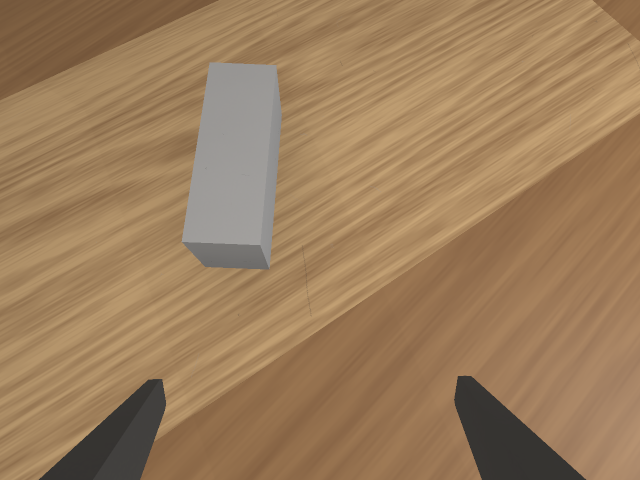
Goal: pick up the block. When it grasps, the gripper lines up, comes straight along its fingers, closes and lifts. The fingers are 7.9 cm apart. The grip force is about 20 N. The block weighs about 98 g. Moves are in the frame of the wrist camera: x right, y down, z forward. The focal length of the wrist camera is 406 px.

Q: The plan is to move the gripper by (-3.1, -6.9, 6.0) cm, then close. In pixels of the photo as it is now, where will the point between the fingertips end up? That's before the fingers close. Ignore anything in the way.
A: (239, 173)

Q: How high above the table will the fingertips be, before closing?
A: 4.1 cm

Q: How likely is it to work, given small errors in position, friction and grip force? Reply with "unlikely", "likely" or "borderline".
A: unlikely

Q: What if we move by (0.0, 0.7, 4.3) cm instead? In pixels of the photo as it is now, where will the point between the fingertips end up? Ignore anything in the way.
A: (313, 365)

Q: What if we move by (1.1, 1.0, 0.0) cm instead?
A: (352, 427)
